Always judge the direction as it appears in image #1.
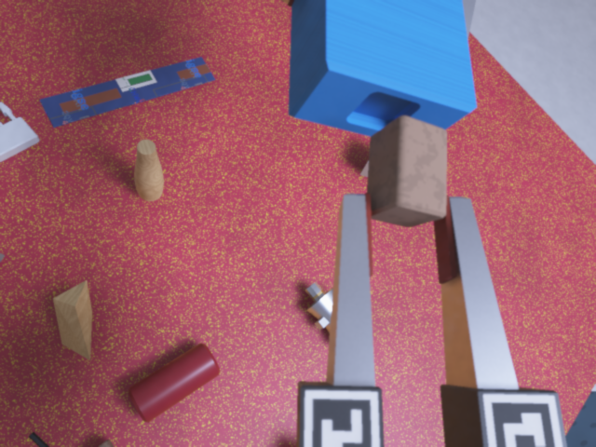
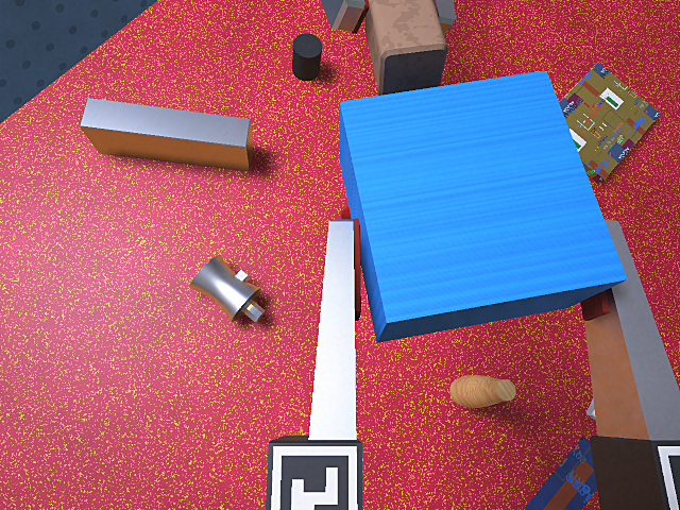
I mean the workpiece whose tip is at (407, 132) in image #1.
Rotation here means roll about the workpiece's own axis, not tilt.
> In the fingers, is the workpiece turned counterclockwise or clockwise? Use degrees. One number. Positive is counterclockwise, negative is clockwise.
-22
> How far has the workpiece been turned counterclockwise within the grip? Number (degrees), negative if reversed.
-22
